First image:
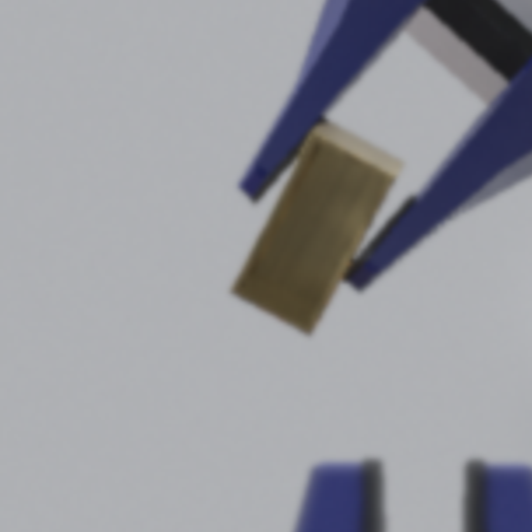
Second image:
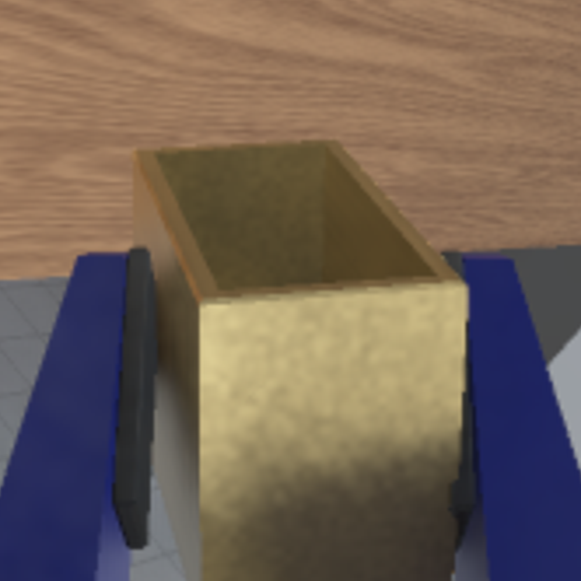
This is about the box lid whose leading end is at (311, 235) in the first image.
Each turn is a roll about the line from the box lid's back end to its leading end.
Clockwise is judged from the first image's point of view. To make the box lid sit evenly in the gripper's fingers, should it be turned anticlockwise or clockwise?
Clockwise
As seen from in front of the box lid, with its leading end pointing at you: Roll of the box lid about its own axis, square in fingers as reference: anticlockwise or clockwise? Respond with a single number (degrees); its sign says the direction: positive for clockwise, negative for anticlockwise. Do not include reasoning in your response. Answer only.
-13
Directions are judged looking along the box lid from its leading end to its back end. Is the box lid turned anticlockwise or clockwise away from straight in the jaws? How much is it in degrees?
Anticlockwise, 13 degrees
